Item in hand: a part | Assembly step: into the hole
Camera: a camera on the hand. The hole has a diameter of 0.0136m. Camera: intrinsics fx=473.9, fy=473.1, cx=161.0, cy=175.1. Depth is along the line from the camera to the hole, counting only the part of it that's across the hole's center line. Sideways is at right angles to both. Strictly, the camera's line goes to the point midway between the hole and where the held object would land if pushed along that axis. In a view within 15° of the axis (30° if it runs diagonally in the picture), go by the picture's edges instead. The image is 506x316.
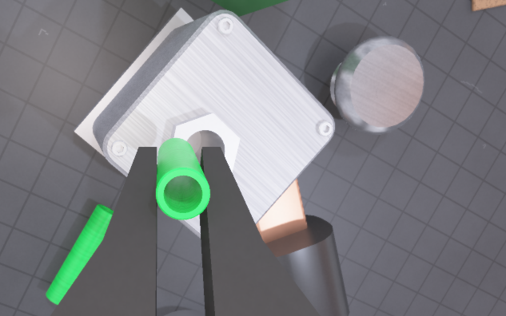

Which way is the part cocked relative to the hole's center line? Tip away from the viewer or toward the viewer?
Away

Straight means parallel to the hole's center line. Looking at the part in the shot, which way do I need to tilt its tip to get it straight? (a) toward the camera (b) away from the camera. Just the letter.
a

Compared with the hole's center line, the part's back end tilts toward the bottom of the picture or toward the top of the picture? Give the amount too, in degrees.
6° down

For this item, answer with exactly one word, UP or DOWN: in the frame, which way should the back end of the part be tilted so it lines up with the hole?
UP

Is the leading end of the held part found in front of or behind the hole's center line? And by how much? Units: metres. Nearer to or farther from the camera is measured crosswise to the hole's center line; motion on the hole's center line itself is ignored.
0.0098 m in front

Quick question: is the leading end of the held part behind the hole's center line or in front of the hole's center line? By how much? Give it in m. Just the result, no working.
0.0098 m in front

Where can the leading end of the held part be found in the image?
[175, 155]

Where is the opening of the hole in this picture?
[204, 151]

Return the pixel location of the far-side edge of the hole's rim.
[221, 162]

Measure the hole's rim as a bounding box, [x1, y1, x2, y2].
[183, 130, 225, 172]

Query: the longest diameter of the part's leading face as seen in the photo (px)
36

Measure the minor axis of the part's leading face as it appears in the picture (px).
35

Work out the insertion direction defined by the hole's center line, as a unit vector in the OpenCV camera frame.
[-0.20, -0.20, 0.96]

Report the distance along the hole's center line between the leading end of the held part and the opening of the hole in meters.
0.0088 m

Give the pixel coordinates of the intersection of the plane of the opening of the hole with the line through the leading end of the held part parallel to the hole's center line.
[169, 151]

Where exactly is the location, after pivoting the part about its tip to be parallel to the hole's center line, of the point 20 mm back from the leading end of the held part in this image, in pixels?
[194, 168]
